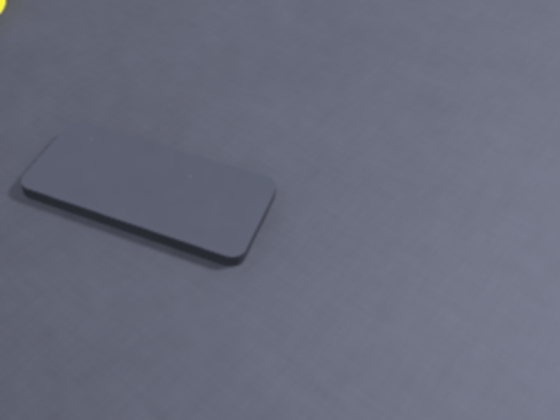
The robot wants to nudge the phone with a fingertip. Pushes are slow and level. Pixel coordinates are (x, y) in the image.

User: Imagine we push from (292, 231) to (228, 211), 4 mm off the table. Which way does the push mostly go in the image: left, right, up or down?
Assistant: left

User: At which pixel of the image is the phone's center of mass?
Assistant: (147, 187)

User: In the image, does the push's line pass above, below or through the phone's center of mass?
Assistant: Through it

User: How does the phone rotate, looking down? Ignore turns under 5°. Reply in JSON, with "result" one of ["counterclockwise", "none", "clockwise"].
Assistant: {"result": "none"}
